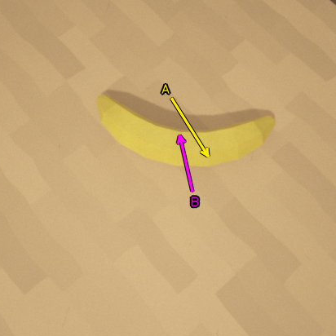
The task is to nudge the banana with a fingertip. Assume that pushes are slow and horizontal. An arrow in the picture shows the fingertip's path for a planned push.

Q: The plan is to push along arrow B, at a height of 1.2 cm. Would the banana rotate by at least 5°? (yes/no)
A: no
